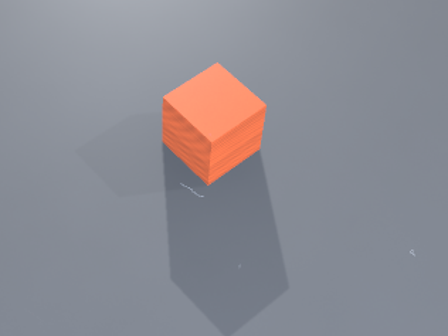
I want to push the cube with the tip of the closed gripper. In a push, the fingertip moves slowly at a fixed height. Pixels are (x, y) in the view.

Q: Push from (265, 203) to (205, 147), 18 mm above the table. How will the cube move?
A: It slides, and turns clockwise by about 20° (seen from above).
